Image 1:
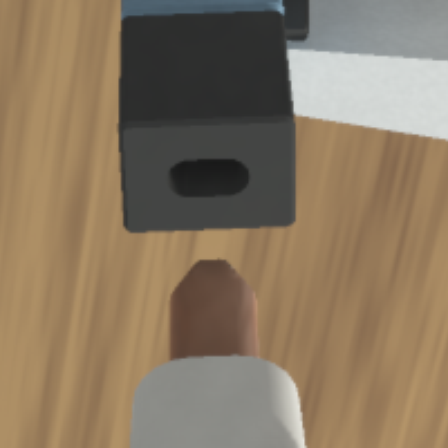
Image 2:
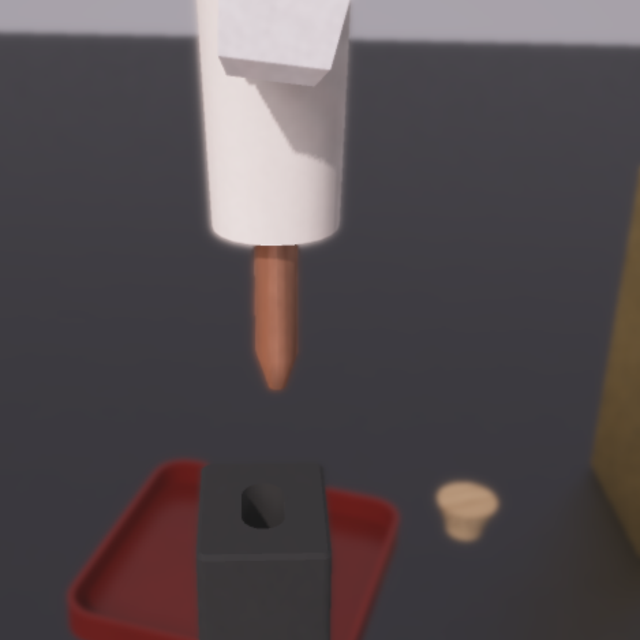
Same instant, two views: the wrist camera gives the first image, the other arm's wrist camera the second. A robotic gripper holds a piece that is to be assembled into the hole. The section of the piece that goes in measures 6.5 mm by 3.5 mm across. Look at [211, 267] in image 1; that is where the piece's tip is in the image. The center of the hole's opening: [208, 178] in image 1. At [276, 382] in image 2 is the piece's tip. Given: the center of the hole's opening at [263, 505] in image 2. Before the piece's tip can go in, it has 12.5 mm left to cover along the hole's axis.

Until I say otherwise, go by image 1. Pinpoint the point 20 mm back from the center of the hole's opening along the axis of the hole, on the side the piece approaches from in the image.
[215, 348]
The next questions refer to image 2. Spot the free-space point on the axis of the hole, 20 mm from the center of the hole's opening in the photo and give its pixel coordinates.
[261, 302]
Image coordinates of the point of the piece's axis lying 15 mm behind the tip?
[275, 216]
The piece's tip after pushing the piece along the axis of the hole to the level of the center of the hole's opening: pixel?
[277, 505]
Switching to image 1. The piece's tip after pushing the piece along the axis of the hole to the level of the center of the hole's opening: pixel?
[207, 165]
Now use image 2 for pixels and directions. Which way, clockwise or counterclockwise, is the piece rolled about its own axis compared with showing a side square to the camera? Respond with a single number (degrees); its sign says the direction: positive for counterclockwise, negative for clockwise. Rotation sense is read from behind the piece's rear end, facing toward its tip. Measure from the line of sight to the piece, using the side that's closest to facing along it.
1.2
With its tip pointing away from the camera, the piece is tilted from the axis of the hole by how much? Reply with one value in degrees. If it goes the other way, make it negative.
-0.4
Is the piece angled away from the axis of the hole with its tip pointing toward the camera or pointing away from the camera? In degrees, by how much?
0.4° toward
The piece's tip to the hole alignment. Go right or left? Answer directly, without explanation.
left
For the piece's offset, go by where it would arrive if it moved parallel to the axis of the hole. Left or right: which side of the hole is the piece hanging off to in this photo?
right
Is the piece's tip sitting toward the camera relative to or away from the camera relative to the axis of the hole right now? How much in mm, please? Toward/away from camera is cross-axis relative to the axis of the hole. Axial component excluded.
0.1 mm away
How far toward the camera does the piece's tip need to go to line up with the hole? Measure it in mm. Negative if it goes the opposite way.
0.1
